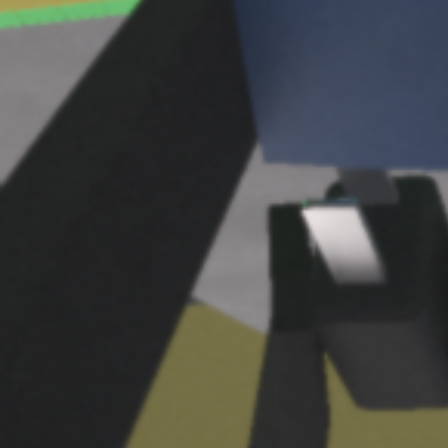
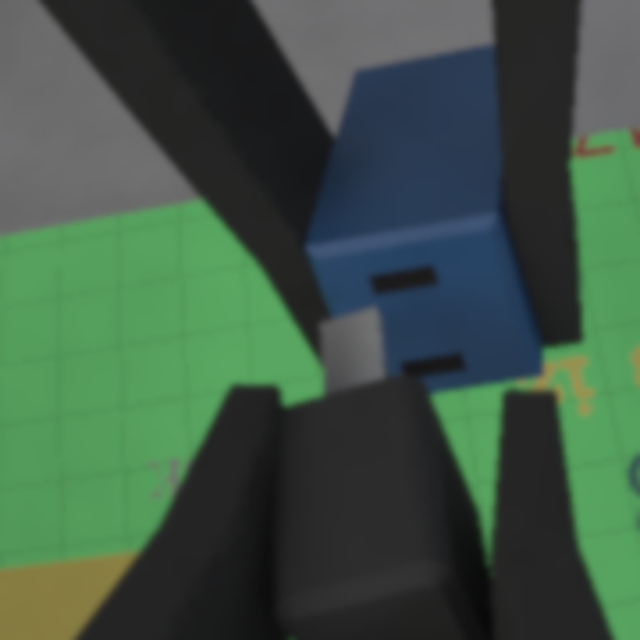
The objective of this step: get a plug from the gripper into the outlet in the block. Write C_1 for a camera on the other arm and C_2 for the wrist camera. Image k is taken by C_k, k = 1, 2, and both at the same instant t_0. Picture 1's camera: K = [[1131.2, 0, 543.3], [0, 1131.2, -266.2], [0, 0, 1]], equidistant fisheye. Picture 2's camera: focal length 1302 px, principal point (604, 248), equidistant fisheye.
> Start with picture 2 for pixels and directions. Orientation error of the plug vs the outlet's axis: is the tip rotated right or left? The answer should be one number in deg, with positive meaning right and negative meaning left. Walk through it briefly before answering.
Tip at (369, 360)
30 mm back along its center line: (391, 572)
If it were straight, that would be at (335, 569)
The difference has a component of 55.7 px right
At about 10.87 px/mm, that's 55.7 / 10.87 = 5.1 mm
Its tail end leans asin(5.1 / 30) = 10° that way, so its tip points left
Answer: -10
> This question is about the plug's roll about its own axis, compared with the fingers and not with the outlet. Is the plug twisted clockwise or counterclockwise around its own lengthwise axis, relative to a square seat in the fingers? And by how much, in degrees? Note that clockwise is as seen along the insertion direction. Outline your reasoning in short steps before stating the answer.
Across its tip, its midline runs from (342, 368) to (396, 352)
Square in the fingers, that would run from (340, 363) to (397, 357)
So it's rolled about 13° counterclockwise
Answer: 13 degrees counterclockwise
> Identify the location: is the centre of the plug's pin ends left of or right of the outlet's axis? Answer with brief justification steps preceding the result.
Tip at (369, 360), outlet at (418, 324)
Gap along the axis ≈ 8.1 mm
Pushed straight in, it lands at (377, 314)
Its miss has a component of 42.4 px left
Scale that way ≈ 8.76 px/mm
Offset = 42.4 / 8.76 = 4.8 mm
Answer: Left
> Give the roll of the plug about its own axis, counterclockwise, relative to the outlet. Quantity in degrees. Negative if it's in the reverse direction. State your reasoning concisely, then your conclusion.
Across its tip, its midline runs from (342, 368) to (396, 352)
Matched to the outlet, that would run from (341, 367) to (396, 353)
So it's rolled about 1° counterclockwise
Answer: +1
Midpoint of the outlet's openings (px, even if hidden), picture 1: (369, 99)
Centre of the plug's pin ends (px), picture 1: (336, 160)
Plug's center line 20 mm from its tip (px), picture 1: (377, 259)
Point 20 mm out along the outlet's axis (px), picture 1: (382, 214)
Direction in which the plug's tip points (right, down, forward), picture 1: [-0.15, -0.88, -0.46]
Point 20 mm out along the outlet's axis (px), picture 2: (403, 445)
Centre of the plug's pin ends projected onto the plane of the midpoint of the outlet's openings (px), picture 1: (329, 110)
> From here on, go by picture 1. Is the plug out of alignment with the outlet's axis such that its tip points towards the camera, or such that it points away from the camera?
Towards
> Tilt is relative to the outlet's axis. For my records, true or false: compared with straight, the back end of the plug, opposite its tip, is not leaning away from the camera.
False
